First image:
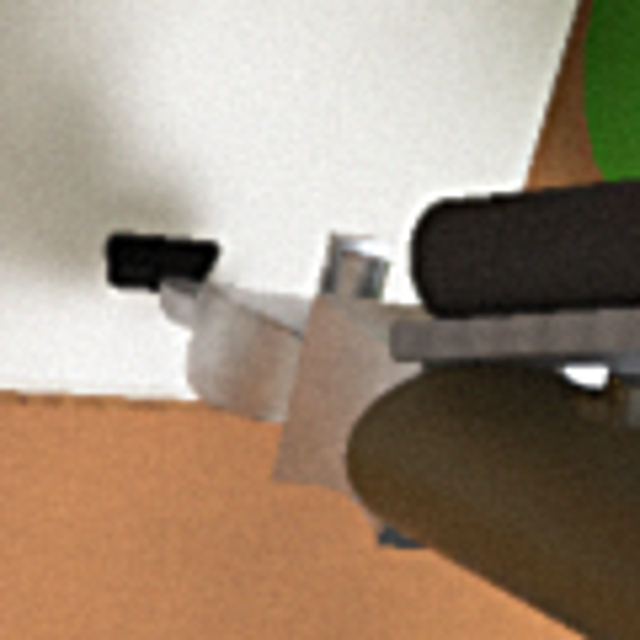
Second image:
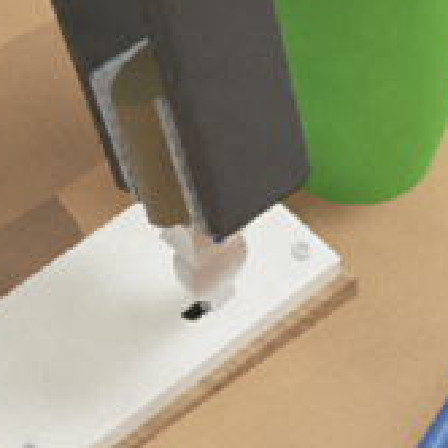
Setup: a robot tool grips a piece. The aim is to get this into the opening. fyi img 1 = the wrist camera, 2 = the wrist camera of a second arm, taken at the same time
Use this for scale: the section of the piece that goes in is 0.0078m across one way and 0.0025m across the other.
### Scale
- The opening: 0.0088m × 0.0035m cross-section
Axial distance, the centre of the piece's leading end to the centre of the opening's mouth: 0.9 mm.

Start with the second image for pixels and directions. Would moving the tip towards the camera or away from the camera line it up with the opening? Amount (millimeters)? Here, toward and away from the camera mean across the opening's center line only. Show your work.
The second image: tip at (221, 300), opening at (201, 307)
The first image: tip at (207, 302), opening at (159, 264)
Let g be the gap along the axis, d the offset away from the second image's camera, and s the offset to the right in the second image
s ≈ 4.0 mm
In the second image it looks 1.1 mm out along the axis: 0.63 g + 0.78 d - 0.01 s = 1.1
In the first image it looks 0.6 mm across the axis (down is positive): -0.95 d + 0.31 s = 0.6
Solving: g = 1.0 mm, d = 0.7 mm
Answer: 0.7 mm towards
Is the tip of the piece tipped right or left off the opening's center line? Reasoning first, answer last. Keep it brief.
Tip at (221, 300)
10 mm back along its center line: (212, 266)
If it were straight, that would be at (218, 264)
The difference has a component of 6.7 px left
At about 5.29 px/mm, that's 6.7 / 5.29 = 1.3 mm
Its rear end leans asin(1.3 / 10) = 7° that way, so its tip points right
Answer: right
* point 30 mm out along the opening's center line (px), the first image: (484, 450)
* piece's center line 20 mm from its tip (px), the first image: (390, 400)
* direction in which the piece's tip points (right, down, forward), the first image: [-0.56, -0.37, 0.74]
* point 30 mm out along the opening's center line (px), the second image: (191, 192)
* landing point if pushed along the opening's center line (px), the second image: (221, 303)
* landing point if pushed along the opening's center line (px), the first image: (198, 297)
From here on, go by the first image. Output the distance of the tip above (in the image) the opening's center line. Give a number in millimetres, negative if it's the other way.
-0.6
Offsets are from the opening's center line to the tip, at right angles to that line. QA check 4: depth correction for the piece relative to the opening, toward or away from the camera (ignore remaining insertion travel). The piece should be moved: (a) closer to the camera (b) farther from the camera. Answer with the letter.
a
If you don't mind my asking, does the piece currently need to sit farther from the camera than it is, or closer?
closer
